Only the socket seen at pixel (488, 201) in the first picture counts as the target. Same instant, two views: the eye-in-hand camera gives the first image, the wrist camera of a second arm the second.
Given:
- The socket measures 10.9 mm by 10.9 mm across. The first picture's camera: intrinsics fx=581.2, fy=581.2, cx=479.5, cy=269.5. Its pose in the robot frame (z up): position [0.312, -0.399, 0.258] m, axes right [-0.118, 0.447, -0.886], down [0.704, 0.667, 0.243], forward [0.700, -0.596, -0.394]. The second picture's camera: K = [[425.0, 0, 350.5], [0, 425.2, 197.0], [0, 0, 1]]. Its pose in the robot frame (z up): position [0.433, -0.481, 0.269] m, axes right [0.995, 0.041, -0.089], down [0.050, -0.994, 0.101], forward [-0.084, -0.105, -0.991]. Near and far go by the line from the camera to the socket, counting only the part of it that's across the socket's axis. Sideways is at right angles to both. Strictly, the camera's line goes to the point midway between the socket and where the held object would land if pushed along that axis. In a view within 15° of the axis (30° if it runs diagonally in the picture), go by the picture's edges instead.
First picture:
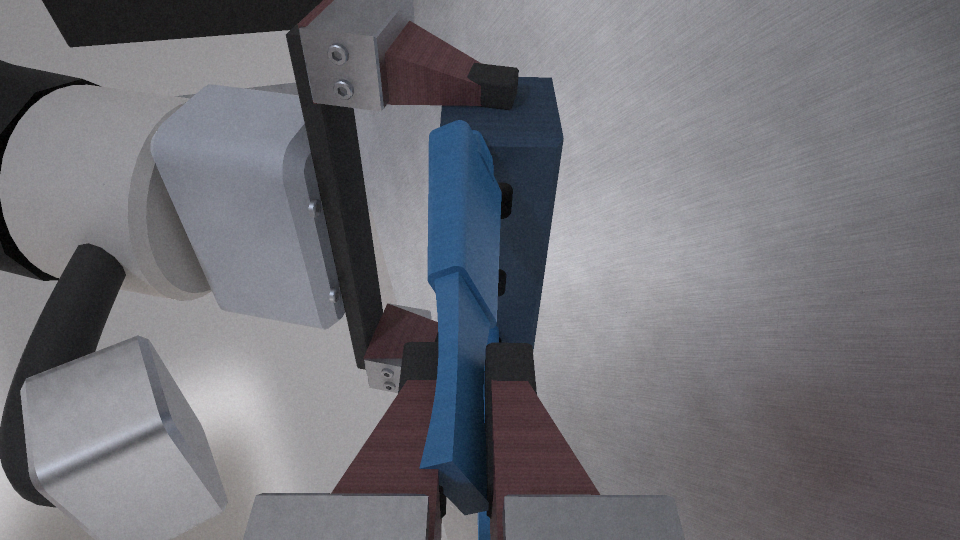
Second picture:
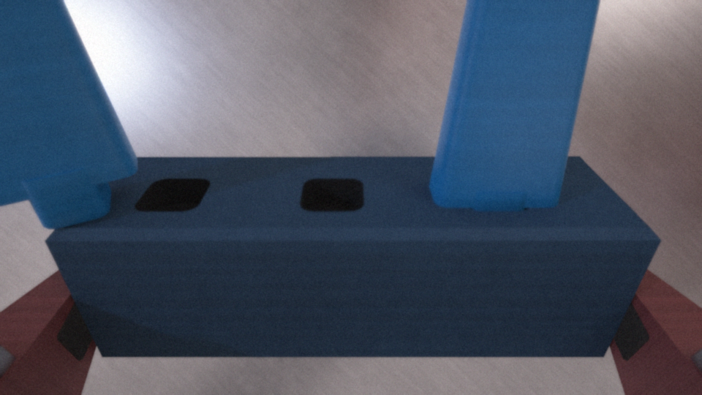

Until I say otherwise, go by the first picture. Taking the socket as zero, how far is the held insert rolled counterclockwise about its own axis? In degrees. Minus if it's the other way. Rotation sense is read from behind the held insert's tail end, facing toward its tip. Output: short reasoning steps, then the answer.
Across its tip, its midline runs from x=447, y=160 to x=486, y=145
Matched to the socket, that would run from x=445, y=152 to x=487, y=153
So it's rolled about 25° counterclockwise
Final answer: 25

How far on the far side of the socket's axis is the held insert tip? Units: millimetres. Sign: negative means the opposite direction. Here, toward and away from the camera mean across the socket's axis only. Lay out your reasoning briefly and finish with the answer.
The first picture: tip at x=466, y=152, socket at x=488, y=201
The second picture: tip at x=80, y=209, socket at x=174, y=194
Let g be the gap along the axis, d the offset away from the first picture's camera, and s the offset to the right in the first picture
s ≈ -5.0 mm
In the first picture it looks -10.6 mm out along the axis: 0.62 g + 0.79 d + 0.02 s = -10.6
In the second picture it looks 1.0 mm out along the axis: 0.87 g - 0.21 d + 0.44 s = 1.0
Solving: g = 0.4 mm, d = -13.6 mm
Final answer: -13.6

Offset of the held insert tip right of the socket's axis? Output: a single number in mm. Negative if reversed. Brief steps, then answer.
Tip at x=466, y=152, socket at x=488, y=201
Gap along the axis ≈ 0.4 mm
Pushed straight in, it lands at x=466, y=151
Its miss has a component of 21.9 px left
Scale that way ≈ 4.42 px/mm
Offset = 21.9 / 4.42 = 5.0 mm
Final answer: -5.0

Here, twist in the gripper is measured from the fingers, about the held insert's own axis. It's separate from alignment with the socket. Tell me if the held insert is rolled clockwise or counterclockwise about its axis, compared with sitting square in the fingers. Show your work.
Across its tip, its midline runs from x=447, y=160 to x=486, y=145
Square in the fingers, that would run from x=445, y=152 to x=487, y=153
So it's rolled about 25° counterclockwise
Final answer: counterclockwise

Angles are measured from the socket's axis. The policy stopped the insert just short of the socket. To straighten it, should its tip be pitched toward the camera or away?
Its tip should be pitched toward the camera.

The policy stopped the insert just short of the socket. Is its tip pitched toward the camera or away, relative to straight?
Its tip is pitched away from the camera.
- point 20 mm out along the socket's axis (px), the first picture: x=490, y=260
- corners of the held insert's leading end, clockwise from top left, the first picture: x=438, y=143, x=477, y=127, x=494, y=162, x=456, y=176
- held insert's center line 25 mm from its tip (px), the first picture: x=465, y=222
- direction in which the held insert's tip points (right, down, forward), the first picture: [0.00, -0.67, 0.74]
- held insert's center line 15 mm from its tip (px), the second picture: x=39, y=123
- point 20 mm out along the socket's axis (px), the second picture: x=143, y=80
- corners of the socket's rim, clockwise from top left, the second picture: x=155, y=178, x=213, y=178, x=195, y=211, x=129, y=211
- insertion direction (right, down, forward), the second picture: [0.00, 0.84, 0.54]
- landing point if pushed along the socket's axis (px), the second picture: x=80, y=211

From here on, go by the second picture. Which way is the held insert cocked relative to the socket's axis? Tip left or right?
right
